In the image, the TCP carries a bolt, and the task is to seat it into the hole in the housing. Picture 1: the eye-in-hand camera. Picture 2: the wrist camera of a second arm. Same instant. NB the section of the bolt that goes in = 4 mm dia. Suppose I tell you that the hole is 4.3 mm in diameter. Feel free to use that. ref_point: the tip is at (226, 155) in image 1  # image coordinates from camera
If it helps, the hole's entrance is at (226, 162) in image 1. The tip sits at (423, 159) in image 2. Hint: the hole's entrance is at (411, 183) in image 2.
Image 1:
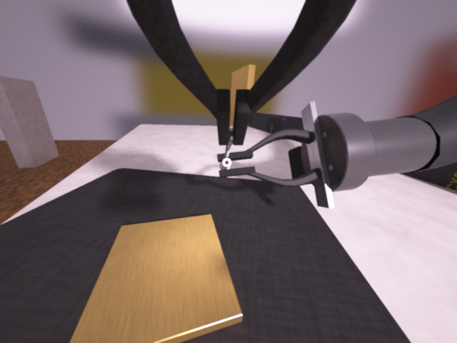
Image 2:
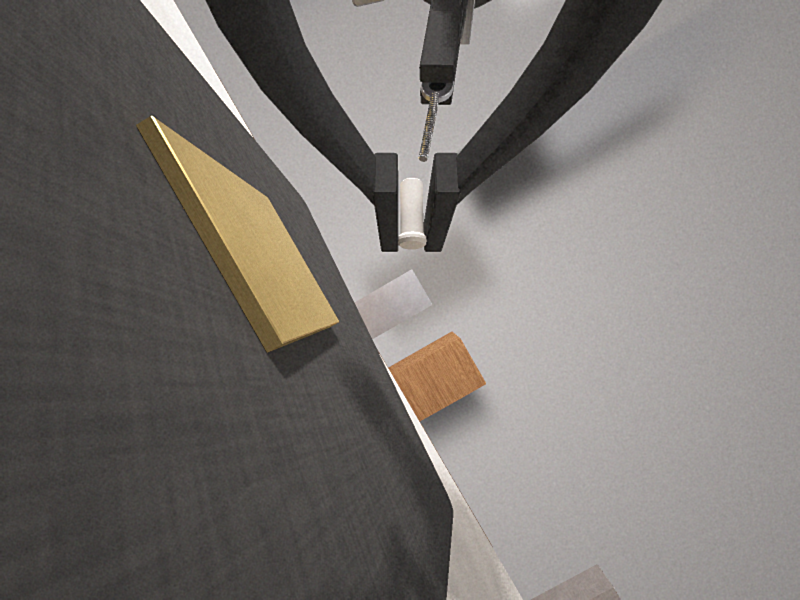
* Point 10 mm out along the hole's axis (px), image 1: (228, 160)
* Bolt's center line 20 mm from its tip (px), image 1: (228, 145)
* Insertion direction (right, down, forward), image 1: [-0.11, 0.13, 0.99]
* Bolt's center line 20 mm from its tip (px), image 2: (431, 116)
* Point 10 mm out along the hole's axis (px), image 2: (411, 160)
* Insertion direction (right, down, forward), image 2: [0.00, 0.99, -0.15]
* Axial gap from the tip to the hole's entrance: 11.5 mm
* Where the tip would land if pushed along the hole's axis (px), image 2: (423, 185)
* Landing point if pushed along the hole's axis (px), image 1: (225, 157)
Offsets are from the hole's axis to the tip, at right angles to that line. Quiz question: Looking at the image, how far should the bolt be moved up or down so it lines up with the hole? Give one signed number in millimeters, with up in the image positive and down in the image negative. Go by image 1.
-4.6 mm
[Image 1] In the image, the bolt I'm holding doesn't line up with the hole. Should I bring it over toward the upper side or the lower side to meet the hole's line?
lower
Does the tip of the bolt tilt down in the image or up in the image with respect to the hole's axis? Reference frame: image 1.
Down
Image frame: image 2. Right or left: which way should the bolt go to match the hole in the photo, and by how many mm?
Left, 4.7 mm
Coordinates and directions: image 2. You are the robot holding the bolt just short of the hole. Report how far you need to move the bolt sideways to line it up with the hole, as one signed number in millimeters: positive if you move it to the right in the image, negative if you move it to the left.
-4.7 mm
